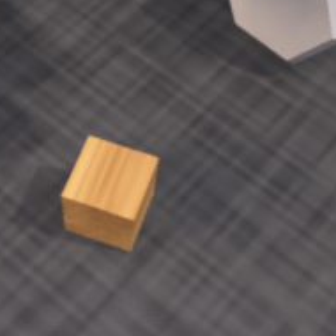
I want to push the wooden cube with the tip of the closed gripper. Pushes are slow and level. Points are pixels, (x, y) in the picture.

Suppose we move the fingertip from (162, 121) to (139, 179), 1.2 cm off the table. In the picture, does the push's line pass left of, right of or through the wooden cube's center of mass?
Right of it

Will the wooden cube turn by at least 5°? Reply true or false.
true
